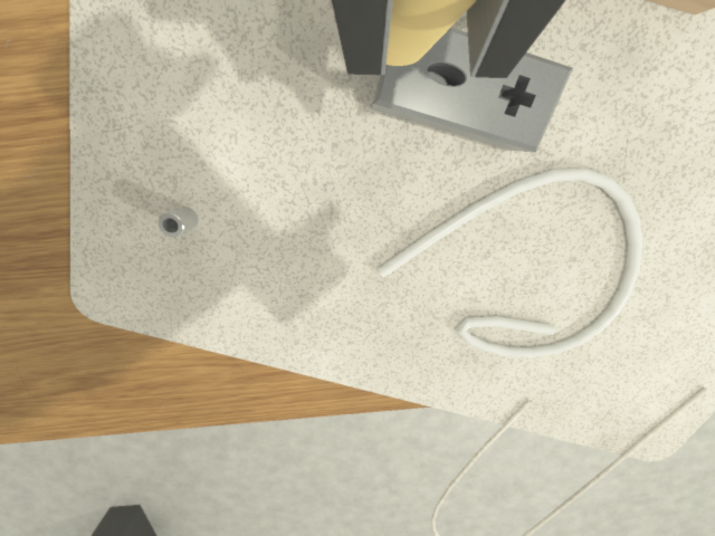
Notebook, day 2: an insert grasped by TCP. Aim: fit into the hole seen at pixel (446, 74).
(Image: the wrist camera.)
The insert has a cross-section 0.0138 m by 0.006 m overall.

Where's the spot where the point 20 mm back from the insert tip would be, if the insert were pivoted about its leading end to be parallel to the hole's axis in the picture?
[408, 29]
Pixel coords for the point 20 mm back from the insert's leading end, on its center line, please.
[410, 31]
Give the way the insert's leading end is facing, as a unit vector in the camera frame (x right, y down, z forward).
[-0.03, -0.39, 0.92]
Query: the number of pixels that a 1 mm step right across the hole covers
2.9
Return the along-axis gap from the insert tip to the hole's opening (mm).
28
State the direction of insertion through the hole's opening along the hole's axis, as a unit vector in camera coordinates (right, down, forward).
[-0.01, -0.37, 0.93]
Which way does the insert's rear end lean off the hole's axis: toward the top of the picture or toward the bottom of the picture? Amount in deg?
1° down
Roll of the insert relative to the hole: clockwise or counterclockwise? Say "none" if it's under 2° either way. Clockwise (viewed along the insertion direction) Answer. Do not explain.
counterclockwise
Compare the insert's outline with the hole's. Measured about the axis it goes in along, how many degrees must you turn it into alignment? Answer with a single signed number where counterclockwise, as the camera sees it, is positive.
-14 degrees
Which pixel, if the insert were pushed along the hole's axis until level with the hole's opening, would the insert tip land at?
[387, 72]
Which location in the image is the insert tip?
[397, 52]
